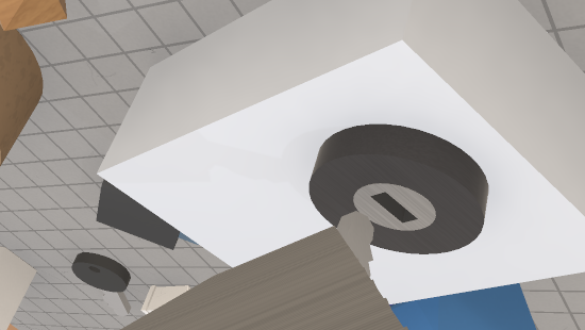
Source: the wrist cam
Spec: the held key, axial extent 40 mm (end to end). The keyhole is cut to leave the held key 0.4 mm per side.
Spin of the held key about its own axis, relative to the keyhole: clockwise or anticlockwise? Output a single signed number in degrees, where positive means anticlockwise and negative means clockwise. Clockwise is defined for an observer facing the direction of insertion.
-7
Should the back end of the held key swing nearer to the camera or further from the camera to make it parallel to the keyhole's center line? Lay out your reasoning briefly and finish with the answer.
If it were straight, the held key would be seen about 61° from end-on
It's seen about 30° from end-on
Its back end leans 61 - 30 = 31° nearer to the camera, so its tip points further from the camera
Answer: Further
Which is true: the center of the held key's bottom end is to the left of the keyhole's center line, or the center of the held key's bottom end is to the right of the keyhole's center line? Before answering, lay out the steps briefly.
Tip at (363, 225), keyhole at (394, 207)
Gap along the axis ≈ 3.6 mm
Pushed straight in, it lands at (368, 206)
Its miss has a component of 25.6 px to the left
Scale that way ≈ 6.09 px/mm
Offset = 25.6 / 6.09 = 4.2 mm
Answer: Left
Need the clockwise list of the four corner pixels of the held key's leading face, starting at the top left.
(353, 221), (367, 216), (374, 228), (359, 233)
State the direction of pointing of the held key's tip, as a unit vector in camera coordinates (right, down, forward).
[0.24, -0.29, 0.93]
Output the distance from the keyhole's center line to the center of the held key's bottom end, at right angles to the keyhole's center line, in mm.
4.6
